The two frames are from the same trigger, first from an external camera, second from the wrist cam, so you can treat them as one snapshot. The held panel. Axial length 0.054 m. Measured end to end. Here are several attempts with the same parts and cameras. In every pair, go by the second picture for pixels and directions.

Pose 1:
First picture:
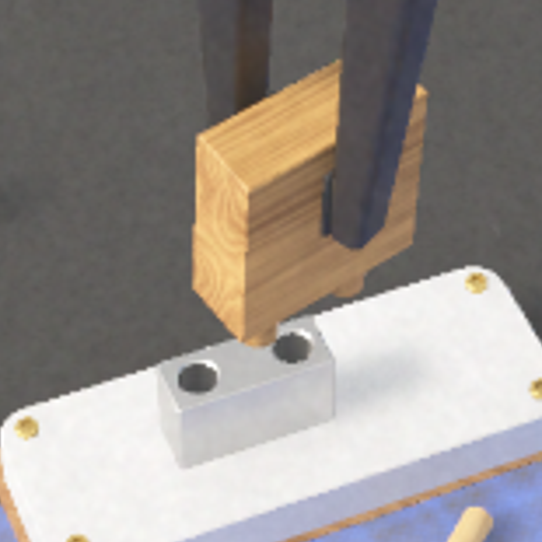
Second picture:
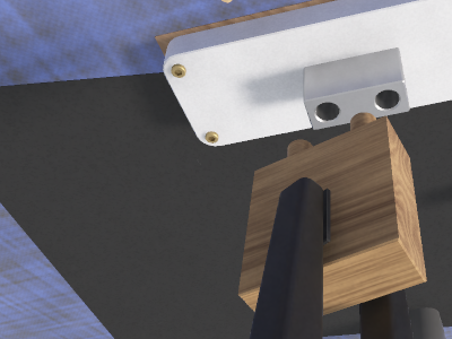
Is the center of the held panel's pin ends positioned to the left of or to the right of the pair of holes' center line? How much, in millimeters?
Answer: left, 7.9 mm
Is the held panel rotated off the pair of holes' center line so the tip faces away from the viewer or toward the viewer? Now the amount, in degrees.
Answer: away, 5.9°
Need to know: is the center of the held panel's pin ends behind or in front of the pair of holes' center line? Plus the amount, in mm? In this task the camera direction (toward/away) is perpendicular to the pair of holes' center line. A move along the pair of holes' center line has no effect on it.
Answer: in front, 13.3 mm
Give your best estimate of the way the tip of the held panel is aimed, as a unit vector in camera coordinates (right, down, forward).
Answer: [0.00, -0.68, 0.73]

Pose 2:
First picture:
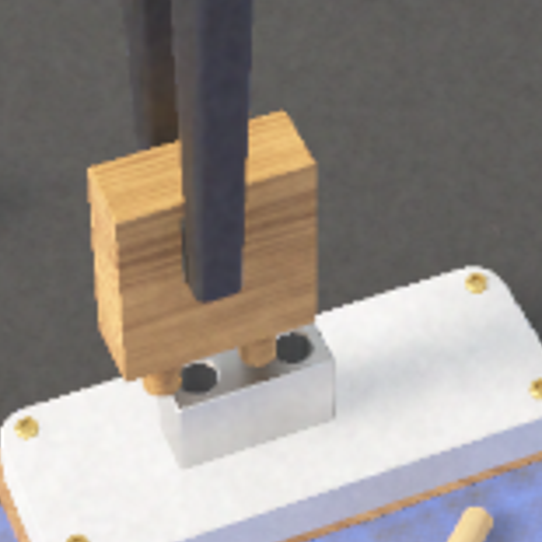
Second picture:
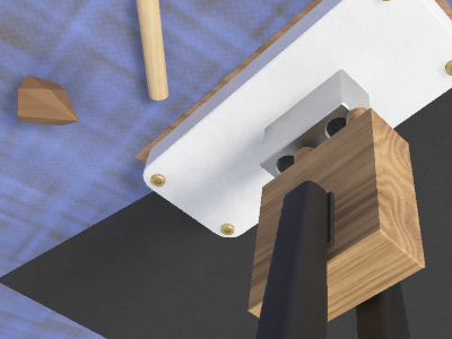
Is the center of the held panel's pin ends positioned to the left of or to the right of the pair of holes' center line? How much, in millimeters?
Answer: right, 5.0 mm
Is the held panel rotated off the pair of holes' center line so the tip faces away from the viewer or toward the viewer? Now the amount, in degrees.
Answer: 0.0°
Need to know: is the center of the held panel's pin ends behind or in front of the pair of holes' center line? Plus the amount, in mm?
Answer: in front, 5.2 mm
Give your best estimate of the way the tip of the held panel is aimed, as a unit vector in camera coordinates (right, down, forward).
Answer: [0.00, -0.68, 0.73]

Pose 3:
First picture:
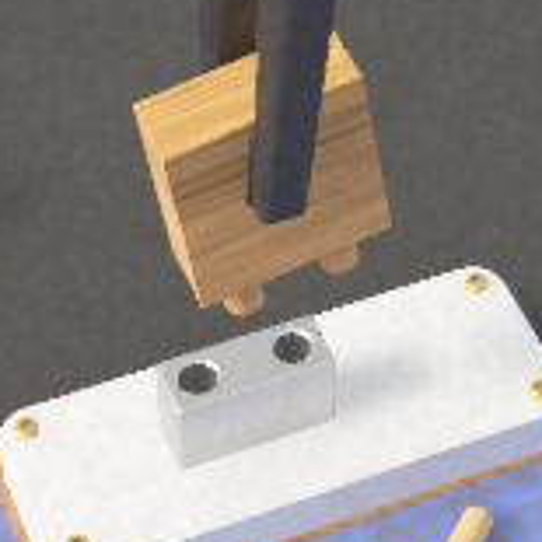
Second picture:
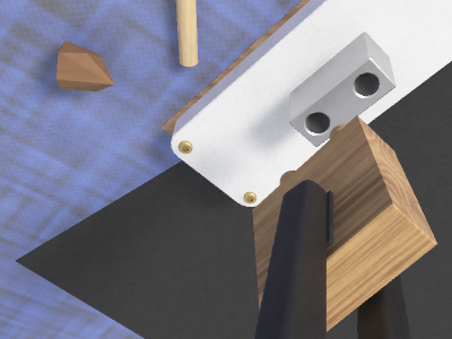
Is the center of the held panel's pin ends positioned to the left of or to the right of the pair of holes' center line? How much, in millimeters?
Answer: left, 8.1 mm
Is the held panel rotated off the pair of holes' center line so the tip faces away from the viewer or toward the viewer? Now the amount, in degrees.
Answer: away, 6.9°
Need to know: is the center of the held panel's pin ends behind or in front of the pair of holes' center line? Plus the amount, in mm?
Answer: behind, 4.3 mm
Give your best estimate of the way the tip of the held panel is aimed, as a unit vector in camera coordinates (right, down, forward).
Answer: [-0.14, -0.54, 0.83]
